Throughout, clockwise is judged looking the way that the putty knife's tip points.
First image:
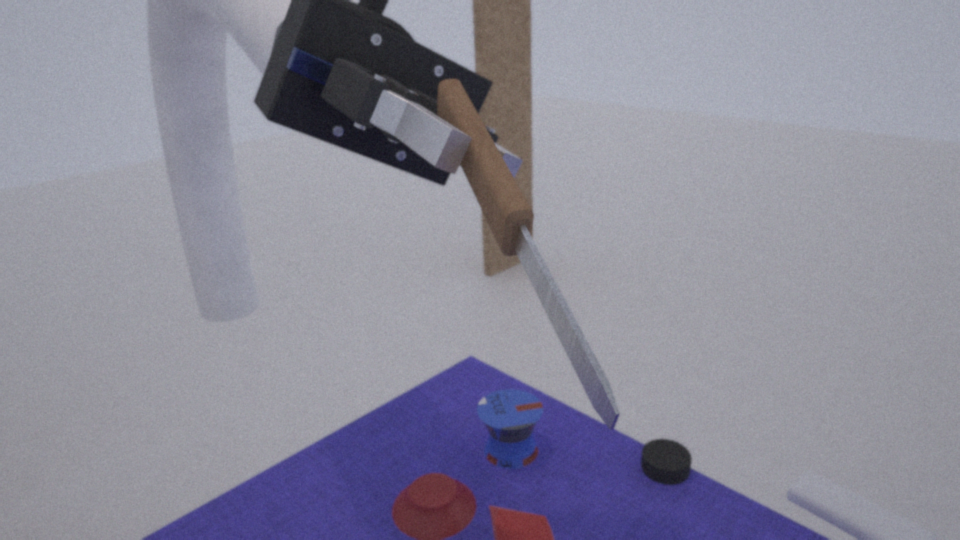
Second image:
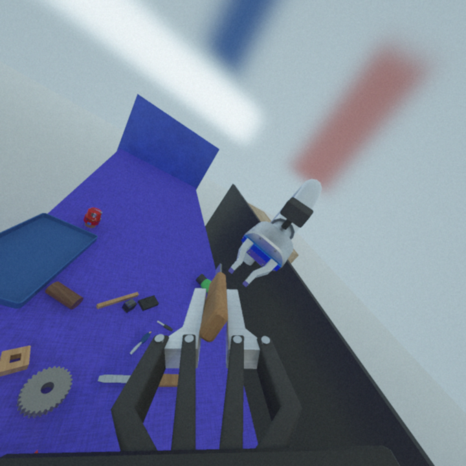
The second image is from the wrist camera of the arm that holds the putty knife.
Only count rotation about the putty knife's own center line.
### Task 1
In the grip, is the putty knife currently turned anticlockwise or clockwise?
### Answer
clockwise
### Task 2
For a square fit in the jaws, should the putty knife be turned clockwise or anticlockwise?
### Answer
anticlockwise
